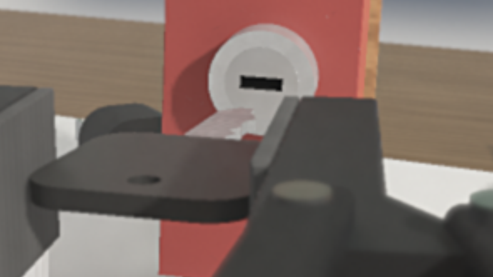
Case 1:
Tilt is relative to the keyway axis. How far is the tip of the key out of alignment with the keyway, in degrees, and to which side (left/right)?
7 degrees, right

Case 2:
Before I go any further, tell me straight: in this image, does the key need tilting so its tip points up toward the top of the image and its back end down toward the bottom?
Yes

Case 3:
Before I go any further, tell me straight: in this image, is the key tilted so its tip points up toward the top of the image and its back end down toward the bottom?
No
